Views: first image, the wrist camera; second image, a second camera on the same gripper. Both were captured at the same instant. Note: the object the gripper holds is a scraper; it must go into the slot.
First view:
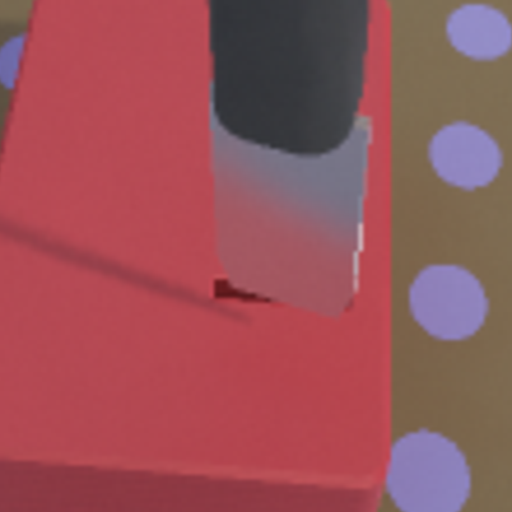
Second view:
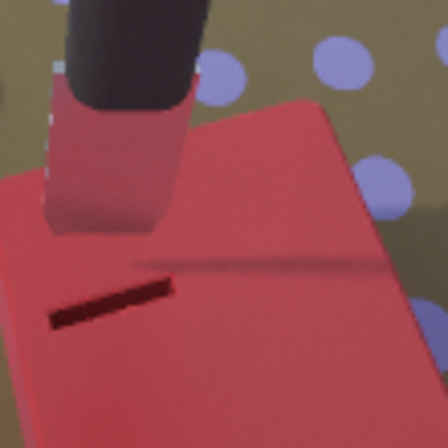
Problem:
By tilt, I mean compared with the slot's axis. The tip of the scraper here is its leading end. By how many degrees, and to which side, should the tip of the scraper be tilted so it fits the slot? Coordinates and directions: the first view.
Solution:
3° to the left

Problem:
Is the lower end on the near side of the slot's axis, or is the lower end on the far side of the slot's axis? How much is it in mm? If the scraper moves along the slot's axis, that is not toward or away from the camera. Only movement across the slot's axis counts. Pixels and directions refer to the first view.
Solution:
6.0 mm to the near side

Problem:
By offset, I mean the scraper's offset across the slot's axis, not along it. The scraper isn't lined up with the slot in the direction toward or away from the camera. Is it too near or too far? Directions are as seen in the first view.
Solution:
Too near

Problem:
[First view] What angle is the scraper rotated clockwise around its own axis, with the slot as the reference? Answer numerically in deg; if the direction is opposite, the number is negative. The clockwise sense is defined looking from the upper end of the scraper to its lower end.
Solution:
14
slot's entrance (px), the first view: [282, 291]
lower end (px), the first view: [285, 300]
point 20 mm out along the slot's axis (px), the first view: [290, 219]
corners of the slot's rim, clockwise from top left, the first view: [215, 277], [350, 288], [349, 306], [213, 295]
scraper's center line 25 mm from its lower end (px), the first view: [287, 198]
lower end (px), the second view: [102, 231]
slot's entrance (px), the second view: [113, 301]
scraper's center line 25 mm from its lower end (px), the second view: [115, 147]
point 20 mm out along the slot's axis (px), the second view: [116, 242]
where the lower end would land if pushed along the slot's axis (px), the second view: [100, 262]
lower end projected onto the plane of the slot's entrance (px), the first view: [281, 336]
